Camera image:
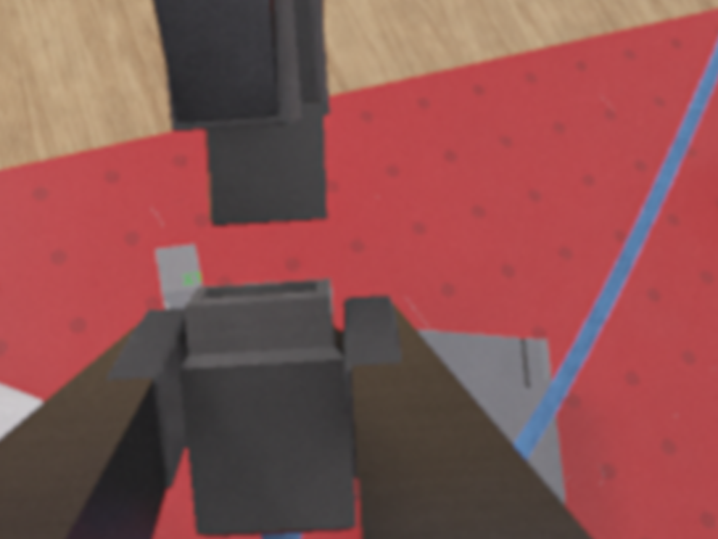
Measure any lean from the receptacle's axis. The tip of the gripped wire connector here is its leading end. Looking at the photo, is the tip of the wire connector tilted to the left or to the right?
To the left.

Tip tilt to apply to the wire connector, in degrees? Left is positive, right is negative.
-2°

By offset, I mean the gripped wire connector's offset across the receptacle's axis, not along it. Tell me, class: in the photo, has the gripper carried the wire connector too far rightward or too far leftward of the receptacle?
It has carried it too far rightward.

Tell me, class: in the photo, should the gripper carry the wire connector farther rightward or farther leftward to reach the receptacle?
It should carry it farther leftward.
